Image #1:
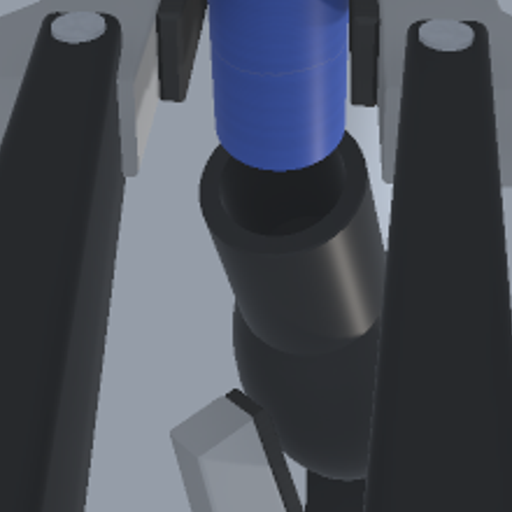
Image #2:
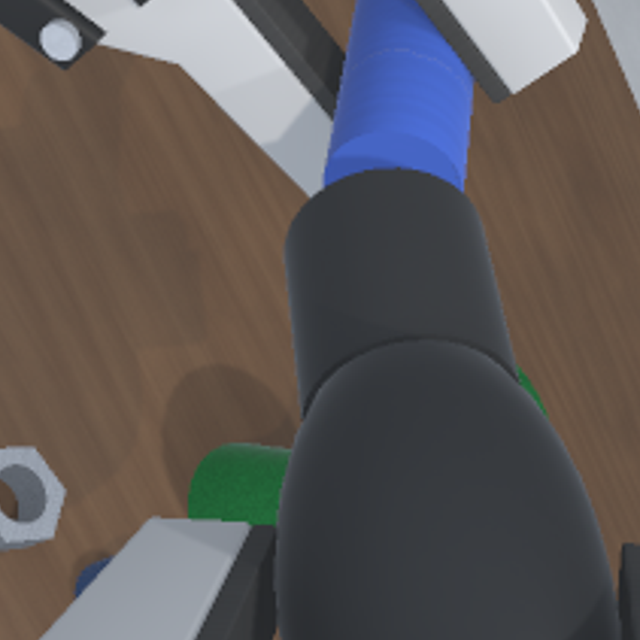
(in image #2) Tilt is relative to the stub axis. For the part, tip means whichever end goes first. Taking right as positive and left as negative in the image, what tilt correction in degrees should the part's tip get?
11.8°
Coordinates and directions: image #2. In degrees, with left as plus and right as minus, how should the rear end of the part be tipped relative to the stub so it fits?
+11.8°
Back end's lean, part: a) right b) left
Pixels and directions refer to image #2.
a
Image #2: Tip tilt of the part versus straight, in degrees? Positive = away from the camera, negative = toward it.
+1.8°
